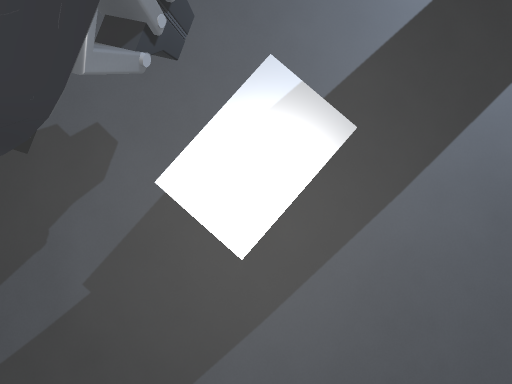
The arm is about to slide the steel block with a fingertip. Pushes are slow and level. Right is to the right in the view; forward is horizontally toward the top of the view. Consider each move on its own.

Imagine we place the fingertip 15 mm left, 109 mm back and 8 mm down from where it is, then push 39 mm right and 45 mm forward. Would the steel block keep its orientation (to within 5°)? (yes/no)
yes

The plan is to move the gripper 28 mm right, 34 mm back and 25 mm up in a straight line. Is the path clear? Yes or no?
Yes
